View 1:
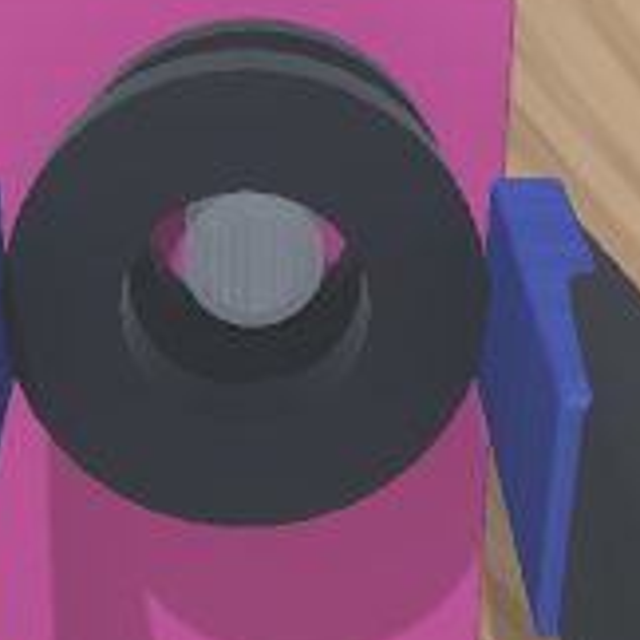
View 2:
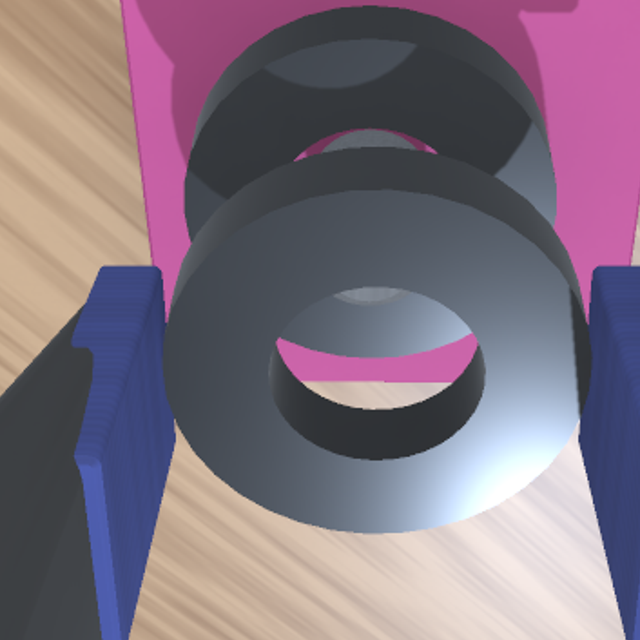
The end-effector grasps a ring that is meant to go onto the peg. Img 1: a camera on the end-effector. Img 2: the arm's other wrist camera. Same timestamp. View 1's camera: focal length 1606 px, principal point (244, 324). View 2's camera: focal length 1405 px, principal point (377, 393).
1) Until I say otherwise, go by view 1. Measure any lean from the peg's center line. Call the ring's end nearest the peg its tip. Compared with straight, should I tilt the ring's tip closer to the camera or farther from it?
Farther from the camera.
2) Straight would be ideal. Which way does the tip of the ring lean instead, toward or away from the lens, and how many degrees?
Toward the lens, 2°
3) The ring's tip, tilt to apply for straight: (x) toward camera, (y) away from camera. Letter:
y
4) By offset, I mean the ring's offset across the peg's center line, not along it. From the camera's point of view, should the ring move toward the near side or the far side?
Toward the far side.
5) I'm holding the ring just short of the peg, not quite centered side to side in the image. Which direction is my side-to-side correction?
Rightward.
